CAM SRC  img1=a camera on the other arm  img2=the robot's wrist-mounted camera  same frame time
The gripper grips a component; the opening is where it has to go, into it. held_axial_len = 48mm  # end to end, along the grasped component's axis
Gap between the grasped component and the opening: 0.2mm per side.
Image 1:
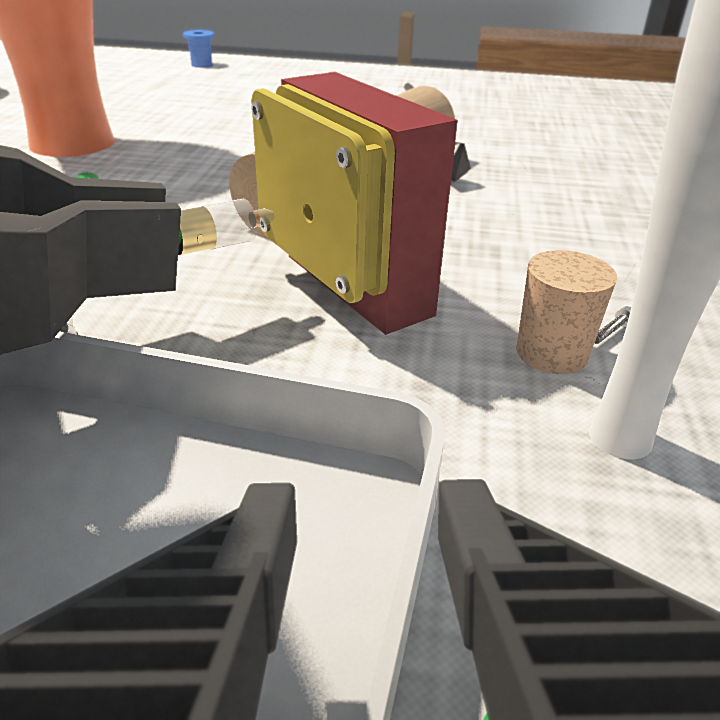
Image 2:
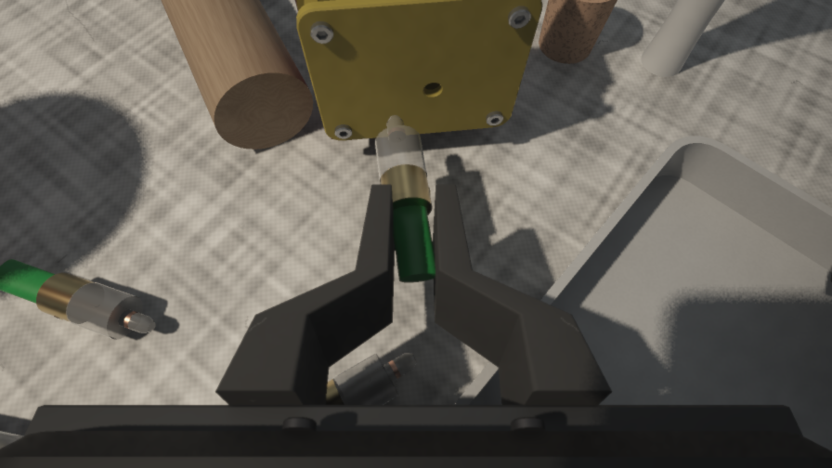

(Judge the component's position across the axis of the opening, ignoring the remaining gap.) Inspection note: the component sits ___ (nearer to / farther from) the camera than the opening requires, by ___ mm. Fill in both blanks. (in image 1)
Farther from, 11.6 mm
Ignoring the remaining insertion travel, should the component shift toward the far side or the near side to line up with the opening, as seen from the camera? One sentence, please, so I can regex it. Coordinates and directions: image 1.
It should shift toward the near side.
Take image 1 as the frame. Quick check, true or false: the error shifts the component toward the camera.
False
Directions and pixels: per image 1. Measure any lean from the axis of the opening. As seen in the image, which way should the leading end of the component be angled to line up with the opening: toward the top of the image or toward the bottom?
top
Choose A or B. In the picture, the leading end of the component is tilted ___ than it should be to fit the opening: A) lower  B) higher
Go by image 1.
A
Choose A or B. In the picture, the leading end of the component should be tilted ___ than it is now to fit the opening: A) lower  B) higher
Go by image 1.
B
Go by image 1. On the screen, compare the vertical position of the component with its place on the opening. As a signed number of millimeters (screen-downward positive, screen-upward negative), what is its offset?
-1.7 mm
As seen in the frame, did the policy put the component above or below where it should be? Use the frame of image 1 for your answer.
Above
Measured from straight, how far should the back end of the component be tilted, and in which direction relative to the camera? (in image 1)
3°, away from the camera
